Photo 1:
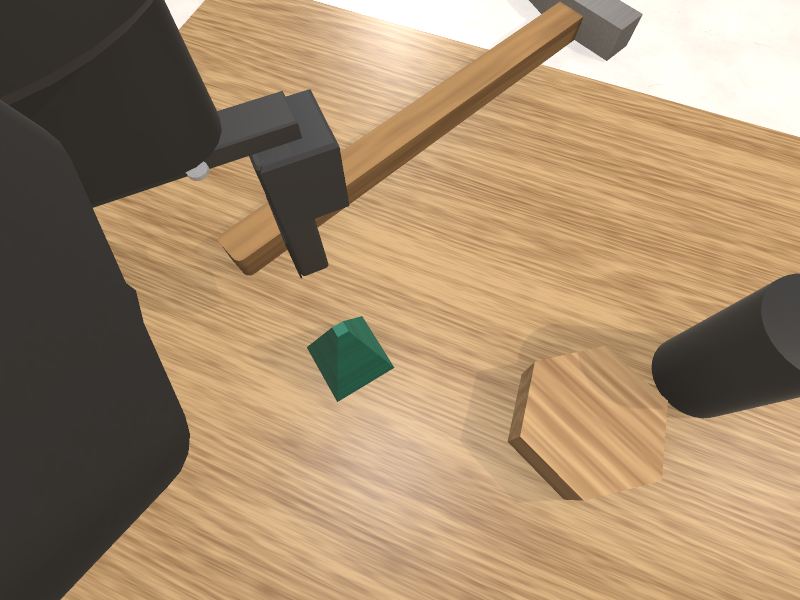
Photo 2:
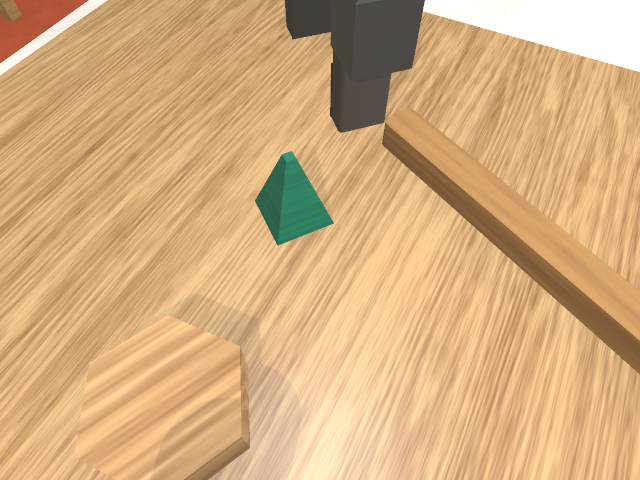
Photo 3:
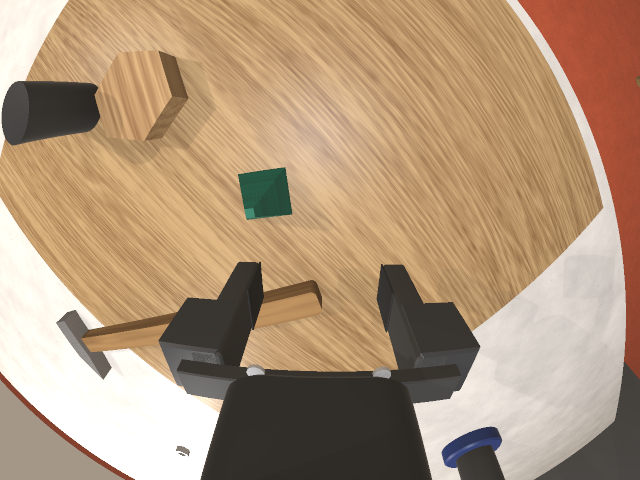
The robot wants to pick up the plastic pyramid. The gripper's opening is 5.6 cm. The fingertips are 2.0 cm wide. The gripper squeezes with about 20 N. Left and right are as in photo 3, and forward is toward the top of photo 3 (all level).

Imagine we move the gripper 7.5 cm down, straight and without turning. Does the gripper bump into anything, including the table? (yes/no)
yes

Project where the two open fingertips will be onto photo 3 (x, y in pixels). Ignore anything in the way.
[282, 226] and [360, 228]
